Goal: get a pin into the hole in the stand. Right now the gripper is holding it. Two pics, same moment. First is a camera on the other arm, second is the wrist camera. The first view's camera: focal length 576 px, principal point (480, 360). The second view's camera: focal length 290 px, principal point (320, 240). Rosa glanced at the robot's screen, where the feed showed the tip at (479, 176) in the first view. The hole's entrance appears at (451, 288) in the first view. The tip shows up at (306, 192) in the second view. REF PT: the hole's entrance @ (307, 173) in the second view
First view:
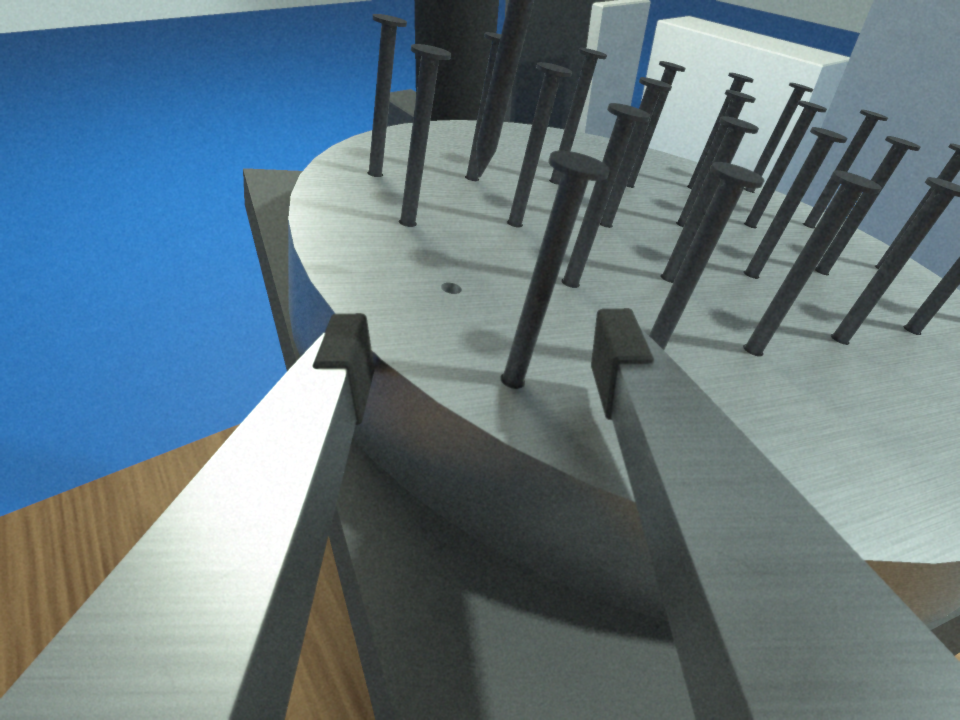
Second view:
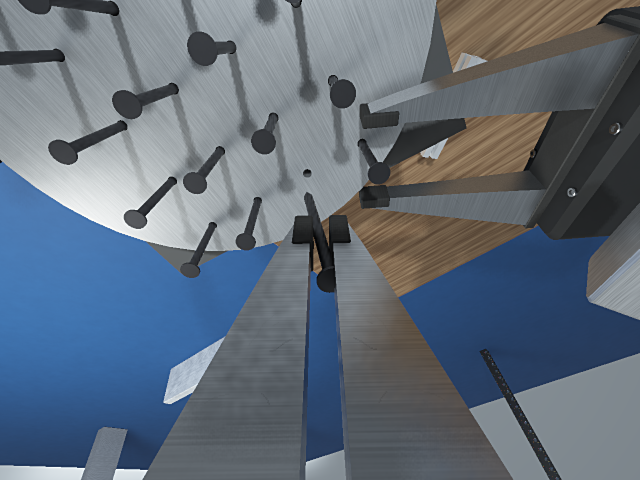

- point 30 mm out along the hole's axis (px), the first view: (476, 163)
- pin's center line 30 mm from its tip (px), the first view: (517, 18)
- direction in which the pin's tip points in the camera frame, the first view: [-0.22, 0.70, 0.67]
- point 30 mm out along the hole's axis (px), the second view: (307, 196)
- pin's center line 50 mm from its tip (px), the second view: (323, 249)
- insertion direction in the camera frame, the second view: [-0.04, -0.56, 0.83]
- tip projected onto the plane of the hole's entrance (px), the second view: (306, 171)
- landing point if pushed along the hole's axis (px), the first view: (456, 288)
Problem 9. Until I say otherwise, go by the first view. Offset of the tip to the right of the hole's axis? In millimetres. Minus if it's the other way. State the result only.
1.2
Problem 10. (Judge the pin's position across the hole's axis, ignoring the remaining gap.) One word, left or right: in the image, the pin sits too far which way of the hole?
right
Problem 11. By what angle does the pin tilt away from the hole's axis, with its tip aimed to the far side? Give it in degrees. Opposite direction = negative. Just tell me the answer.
6
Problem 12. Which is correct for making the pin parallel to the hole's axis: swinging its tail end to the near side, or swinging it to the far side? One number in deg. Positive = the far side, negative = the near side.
6
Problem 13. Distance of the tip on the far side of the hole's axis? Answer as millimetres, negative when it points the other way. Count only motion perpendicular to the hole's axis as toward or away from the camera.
0.4
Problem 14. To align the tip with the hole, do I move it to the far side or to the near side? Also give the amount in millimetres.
near side, 0.4 mm
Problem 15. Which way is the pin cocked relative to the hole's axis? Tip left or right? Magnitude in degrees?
left, 2°
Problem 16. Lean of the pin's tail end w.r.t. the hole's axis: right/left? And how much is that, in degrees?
right, 2°
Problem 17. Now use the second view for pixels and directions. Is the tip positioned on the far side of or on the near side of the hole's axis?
near side
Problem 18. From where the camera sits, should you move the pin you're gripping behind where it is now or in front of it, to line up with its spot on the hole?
Behind
